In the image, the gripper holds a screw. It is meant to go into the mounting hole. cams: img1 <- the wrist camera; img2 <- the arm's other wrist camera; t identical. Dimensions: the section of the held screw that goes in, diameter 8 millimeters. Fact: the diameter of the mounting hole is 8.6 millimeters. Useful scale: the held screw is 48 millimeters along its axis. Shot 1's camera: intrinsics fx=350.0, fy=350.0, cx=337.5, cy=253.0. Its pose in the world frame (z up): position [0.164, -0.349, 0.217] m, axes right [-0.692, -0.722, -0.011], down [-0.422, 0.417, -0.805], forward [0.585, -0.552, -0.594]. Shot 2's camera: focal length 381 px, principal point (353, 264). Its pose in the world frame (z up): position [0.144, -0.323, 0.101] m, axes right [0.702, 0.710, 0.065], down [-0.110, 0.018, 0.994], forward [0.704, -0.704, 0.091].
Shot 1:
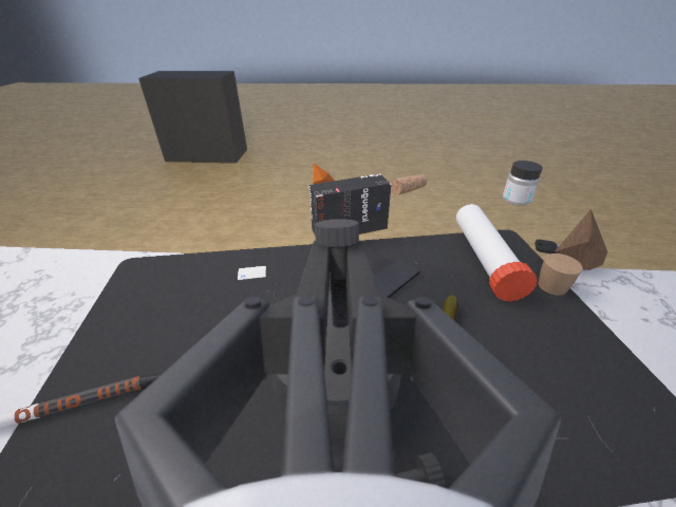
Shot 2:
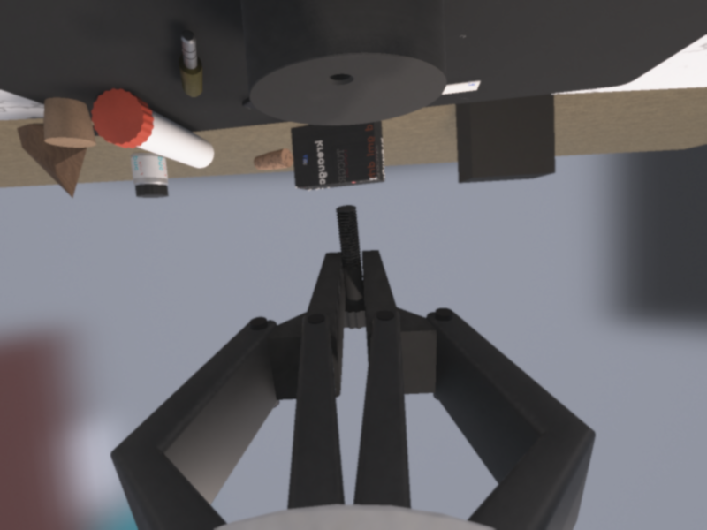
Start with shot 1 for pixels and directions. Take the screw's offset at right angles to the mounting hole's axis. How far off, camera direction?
13.6 mm too close to the camera.

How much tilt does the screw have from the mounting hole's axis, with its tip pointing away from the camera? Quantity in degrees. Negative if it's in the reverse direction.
-20

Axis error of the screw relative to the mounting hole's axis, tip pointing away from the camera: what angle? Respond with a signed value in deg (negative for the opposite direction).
-20

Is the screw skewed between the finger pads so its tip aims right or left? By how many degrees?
right, 2°

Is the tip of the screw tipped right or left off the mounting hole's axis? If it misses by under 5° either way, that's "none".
none
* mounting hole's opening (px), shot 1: (339, 366)
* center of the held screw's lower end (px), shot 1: (340, 324)
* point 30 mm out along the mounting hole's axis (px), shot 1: (339, 332)
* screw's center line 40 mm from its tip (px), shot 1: (337, 242)
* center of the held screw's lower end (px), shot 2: (346, 207)
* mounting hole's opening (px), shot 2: (340, 79)
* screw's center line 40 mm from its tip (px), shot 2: (355, 299)
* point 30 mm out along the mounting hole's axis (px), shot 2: (345, 156)
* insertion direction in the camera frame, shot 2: [-0.06, -0.99, -0.09]
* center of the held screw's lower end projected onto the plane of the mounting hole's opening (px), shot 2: (336, 65)
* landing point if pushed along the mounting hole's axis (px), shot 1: (341, 387)

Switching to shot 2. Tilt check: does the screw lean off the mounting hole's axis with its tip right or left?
left

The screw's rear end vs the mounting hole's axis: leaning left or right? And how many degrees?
right, 2°
